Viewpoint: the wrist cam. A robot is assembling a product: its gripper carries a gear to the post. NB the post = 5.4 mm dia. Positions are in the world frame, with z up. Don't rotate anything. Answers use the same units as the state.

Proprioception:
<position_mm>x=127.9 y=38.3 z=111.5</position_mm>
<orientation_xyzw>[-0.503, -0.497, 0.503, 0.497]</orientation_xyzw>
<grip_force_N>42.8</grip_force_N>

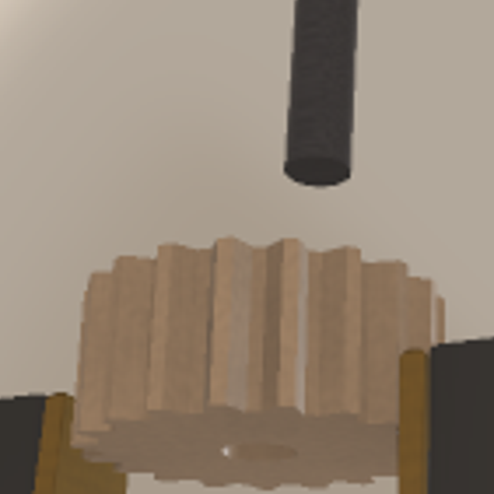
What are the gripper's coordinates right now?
x=127.9 y=38.3 z=111.5
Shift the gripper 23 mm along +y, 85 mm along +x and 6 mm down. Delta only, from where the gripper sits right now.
x=85.0 y=23.0 z=-6.0
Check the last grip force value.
42.8 N
